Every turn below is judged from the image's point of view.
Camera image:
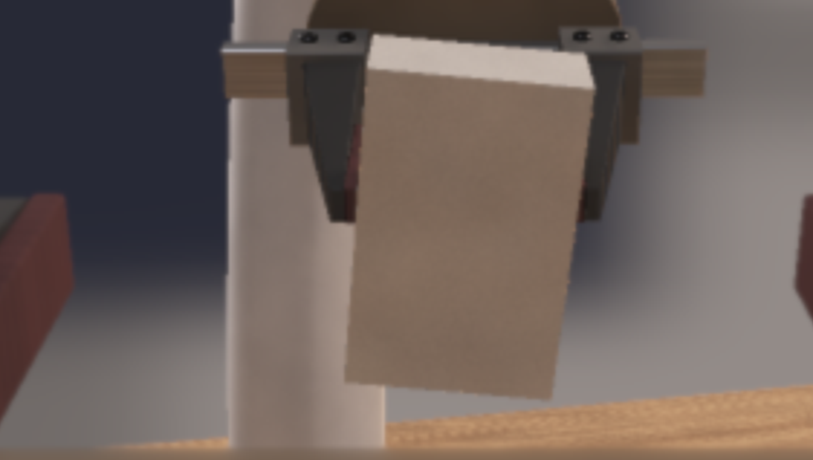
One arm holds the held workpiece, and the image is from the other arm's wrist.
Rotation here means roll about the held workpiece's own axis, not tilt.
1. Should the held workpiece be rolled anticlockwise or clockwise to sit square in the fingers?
Anticlockwise
